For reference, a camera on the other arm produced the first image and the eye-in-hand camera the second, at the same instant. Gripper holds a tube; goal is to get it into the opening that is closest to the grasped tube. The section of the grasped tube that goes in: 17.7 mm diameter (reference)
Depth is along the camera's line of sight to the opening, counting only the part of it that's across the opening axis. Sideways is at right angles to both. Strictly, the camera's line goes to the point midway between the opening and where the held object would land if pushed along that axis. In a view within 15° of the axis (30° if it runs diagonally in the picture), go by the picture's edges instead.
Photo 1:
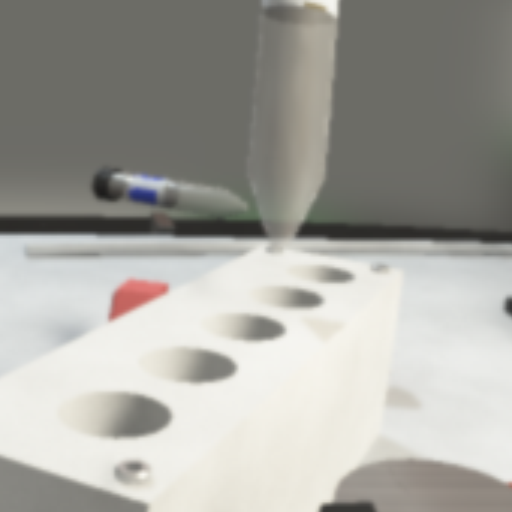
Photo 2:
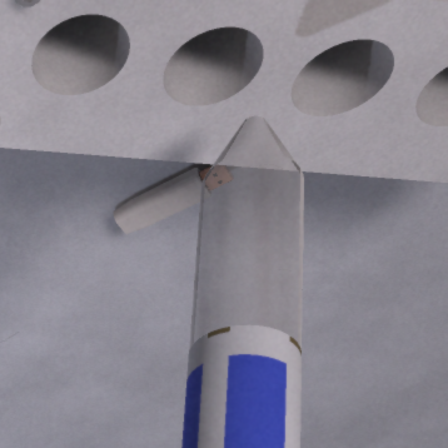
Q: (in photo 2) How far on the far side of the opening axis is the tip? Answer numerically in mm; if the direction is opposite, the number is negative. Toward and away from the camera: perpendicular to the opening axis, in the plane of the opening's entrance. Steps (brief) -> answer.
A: Photo 2: tip at (254, 124), opening at (212, 68)
Photo 1: tip at (279, 244), opening at (286, 297)
Let g be the gap along the axis, d the offset away from photo 2's camera, and s the offset to the right in photo 2
s ≈ 4.3 mm
In photo 2 it looks 12.8 mm out along the axis: 0.69 g + 0.72 d - 0.01 s = 12.8
In photo 1 it looks 11.9 mm out along the axis: 0.96 g - 0.09 d - 0.27 s = 11.9
Solving: g = 14.0 mm, d = 4.4 mm
=> +4.4
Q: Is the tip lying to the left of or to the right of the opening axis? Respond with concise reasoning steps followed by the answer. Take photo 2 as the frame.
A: Tip at (254, 124), opening at (212, 68)
Gap along the axis ≈ 14.0 mm
Pushed straight in, it lands at (239, 74)
Its miss has a component of 24.6 px right
Scale that way ≈ 5.66 px/mm
Offset = 24.6 / 5.66 = 4.3 mm
=> right
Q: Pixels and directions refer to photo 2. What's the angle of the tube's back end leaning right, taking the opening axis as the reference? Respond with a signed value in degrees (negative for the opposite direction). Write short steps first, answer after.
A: Tip at (254, 124)
50 mm back along its center line: (244, 335)
If it were straight, that would be at (315, 334)
The difference has a component of 67.6 px left
At about 6.49 px/mm, that's 67.6 / 6.49 = 10.4 mm
Its back end leans asin(10.4 / 50) = 12° that way, so its tip points right
=> -12
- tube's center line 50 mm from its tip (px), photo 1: (297, 32)
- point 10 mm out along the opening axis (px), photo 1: (290, 256)
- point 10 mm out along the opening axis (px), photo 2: (222, 103)
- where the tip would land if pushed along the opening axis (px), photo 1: (273, 302)
